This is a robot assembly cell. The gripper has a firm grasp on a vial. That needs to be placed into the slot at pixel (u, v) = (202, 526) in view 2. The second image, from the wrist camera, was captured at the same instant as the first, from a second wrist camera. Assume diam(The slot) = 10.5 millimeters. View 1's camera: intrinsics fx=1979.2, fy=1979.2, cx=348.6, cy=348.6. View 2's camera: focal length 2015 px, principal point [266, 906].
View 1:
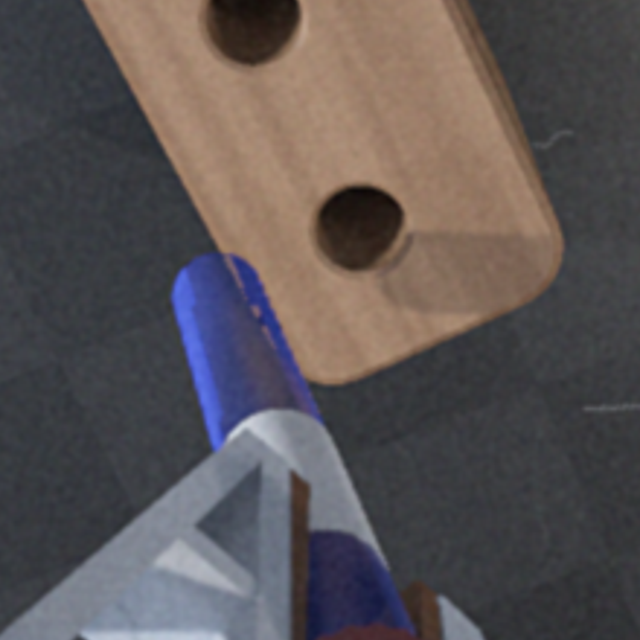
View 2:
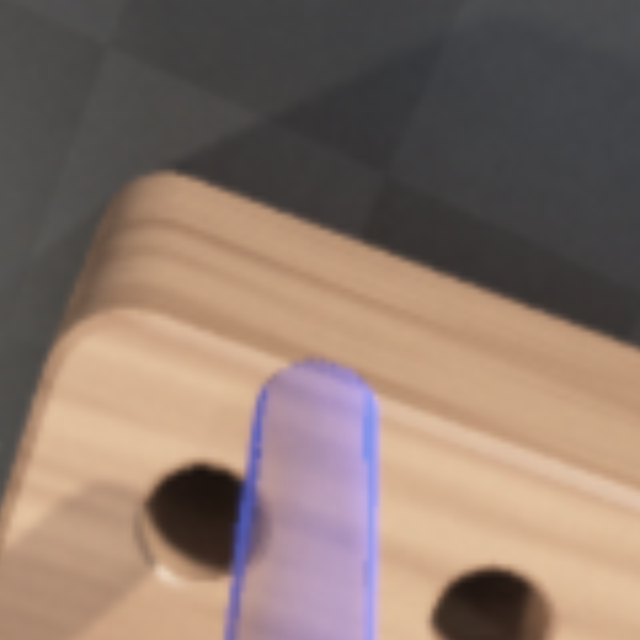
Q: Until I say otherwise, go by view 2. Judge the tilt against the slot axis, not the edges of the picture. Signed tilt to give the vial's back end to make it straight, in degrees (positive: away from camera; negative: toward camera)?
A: -9°

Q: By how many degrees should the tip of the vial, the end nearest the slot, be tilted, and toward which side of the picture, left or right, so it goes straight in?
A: 2° to the left

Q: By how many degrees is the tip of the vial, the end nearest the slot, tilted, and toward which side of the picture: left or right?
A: 2° to the right

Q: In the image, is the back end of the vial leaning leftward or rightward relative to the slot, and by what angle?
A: Leftward, 2°

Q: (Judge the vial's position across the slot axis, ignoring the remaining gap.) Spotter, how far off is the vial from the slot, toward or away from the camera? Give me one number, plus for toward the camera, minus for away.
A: +13.3 mm

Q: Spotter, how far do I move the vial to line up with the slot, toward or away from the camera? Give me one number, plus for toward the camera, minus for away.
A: -13.3 mm

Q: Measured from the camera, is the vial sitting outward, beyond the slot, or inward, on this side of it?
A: Inward

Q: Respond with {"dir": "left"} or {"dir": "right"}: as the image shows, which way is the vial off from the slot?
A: {"dir": "right"}

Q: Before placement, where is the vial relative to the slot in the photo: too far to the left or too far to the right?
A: It's too far to the right.
